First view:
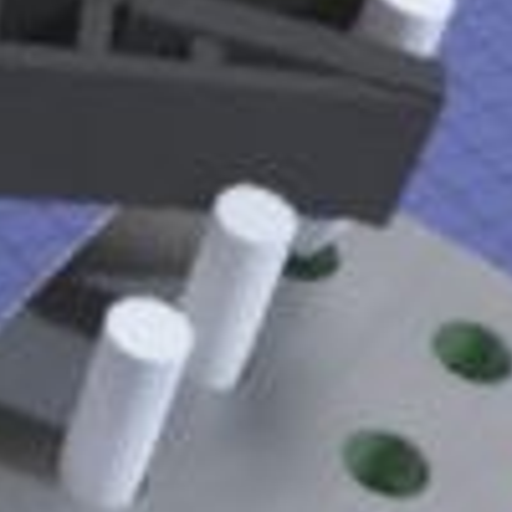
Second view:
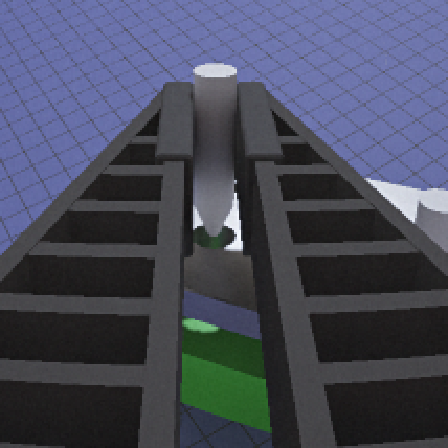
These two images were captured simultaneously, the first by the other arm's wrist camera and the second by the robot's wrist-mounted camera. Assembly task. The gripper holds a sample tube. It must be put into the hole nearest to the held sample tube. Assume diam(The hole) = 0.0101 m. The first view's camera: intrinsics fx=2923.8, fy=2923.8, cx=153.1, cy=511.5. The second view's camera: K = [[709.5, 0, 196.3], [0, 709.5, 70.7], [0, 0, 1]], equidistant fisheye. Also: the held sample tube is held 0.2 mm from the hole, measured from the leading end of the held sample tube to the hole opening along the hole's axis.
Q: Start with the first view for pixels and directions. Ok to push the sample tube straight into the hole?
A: Yes. It's lined up and straight, so guide it straight in.
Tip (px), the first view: (301, 250)
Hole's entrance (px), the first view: (298, 250)
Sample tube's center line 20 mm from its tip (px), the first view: (358, 119)
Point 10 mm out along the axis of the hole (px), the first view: (323, 186)
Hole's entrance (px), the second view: (213, 235)
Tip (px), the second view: (213, 234)
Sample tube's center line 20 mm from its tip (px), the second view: (214, 152)
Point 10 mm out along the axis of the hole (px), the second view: (214, 197)
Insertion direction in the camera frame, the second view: [-0.01, 0.93, 0.36]
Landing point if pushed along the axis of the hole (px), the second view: (213, 234)
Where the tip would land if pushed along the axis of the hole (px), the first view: (300, 251)
